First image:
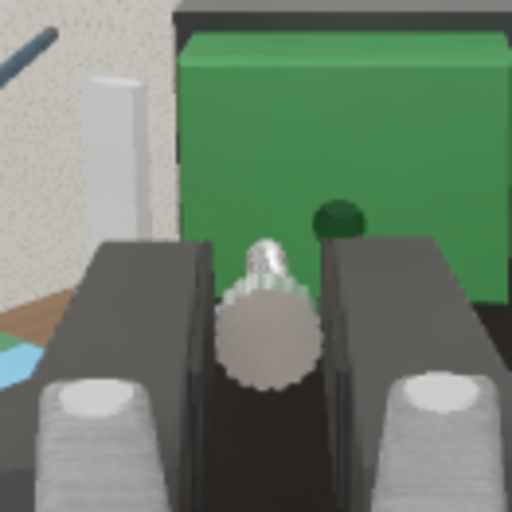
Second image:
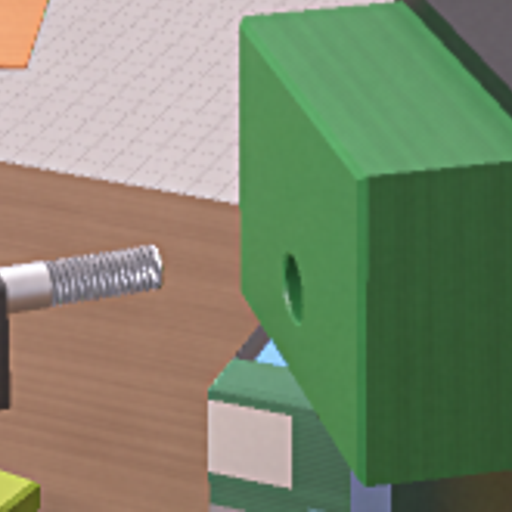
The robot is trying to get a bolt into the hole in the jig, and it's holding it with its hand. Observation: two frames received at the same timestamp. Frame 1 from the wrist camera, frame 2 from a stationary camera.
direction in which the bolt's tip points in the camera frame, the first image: [-0.02, -0.25, 0.97]
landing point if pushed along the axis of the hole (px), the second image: (269, 254)
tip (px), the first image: (266, 258)
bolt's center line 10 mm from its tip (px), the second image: (43, 284)
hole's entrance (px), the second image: (292, 288)
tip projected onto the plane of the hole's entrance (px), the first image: (273, 227)
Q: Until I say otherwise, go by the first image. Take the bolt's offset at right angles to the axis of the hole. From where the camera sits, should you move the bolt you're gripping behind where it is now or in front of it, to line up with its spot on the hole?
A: In front
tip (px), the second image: (156, 267)
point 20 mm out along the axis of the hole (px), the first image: (332, 293)
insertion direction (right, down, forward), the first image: [0.07, -0.24, 0.97]
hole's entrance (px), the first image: (339, 226)
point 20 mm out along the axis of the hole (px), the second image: (58, 314)
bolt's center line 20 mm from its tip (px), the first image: (268, 336)
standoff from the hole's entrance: 10 mm
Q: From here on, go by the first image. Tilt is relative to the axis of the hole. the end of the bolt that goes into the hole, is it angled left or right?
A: left
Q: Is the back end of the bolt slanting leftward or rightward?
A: It slants rightward.
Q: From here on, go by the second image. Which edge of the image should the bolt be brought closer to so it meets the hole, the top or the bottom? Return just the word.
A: bottom
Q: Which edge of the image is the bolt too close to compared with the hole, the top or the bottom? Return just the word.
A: top
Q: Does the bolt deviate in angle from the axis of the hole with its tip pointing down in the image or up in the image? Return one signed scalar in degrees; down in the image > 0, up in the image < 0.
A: -3
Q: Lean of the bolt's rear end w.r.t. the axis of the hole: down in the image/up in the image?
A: down
